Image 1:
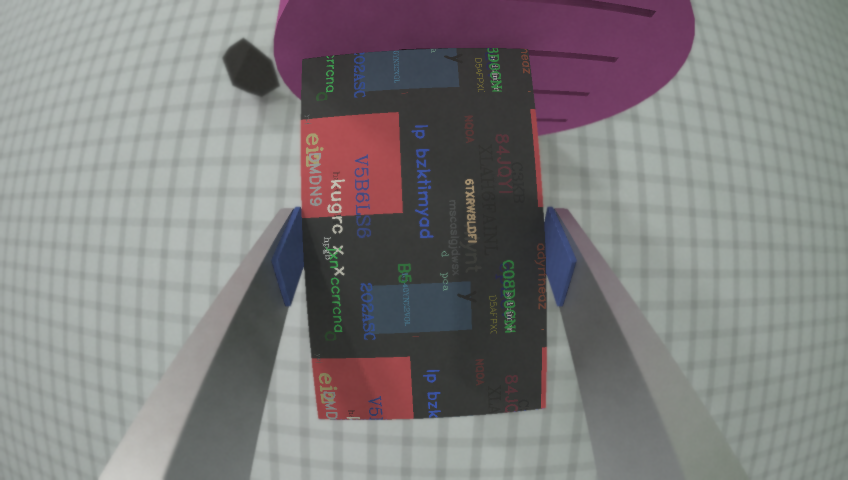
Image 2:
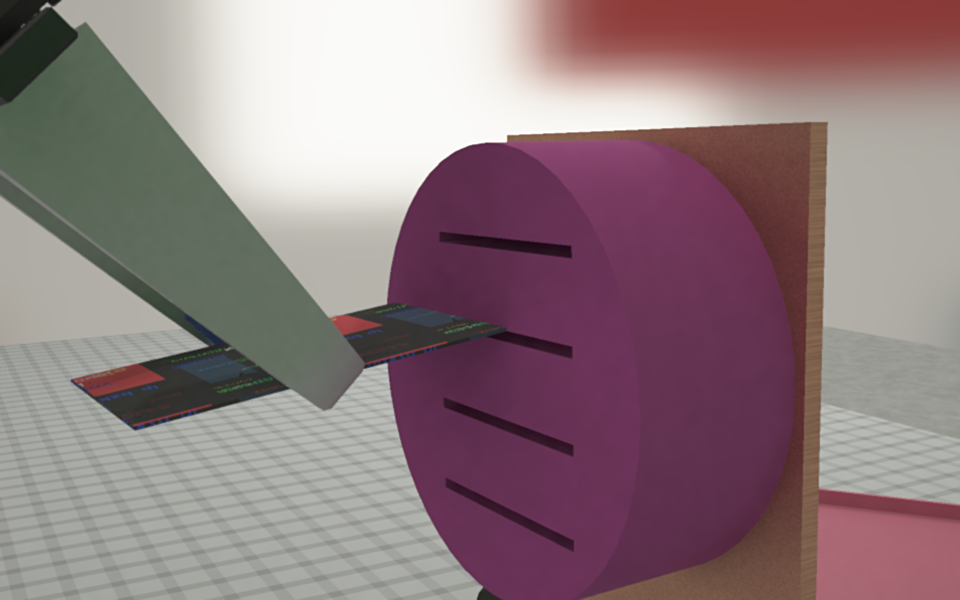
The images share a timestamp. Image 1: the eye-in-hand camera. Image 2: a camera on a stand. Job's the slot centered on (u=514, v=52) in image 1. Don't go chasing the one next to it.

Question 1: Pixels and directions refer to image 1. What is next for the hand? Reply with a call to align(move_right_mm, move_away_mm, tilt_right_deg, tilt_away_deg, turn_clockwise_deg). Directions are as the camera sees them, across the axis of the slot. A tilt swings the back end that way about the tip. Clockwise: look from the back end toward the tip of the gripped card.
align(23.6, 5.1, 0, -7, 0)

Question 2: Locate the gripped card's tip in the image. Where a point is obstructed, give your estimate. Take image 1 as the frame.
[415, 49]

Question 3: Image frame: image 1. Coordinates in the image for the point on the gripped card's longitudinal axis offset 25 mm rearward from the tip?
[419, 151]

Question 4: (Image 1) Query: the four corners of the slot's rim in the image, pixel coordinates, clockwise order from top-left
[399, 49], [618, 57], [614, 62], [399, 55]

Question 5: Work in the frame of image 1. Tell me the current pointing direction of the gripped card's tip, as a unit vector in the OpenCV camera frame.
[-0.05, -1.00, 0.00]

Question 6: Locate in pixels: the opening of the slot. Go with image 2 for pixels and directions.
[500, 335]

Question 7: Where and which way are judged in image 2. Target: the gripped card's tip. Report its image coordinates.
[446, 315]

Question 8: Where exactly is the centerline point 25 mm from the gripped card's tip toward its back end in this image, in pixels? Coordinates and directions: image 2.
[357, 337]

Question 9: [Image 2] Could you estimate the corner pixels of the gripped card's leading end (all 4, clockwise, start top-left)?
[398, 302], [503, 326], [503, 330], [398, 305]

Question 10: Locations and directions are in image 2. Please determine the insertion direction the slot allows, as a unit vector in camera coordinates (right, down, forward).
[0.85, -0.09, 0.52]

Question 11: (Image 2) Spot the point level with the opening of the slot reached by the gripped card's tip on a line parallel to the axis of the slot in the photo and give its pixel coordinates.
[448, 315]

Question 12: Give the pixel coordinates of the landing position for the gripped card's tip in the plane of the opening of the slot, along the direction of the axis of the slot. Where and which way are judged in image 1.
[415, 47]
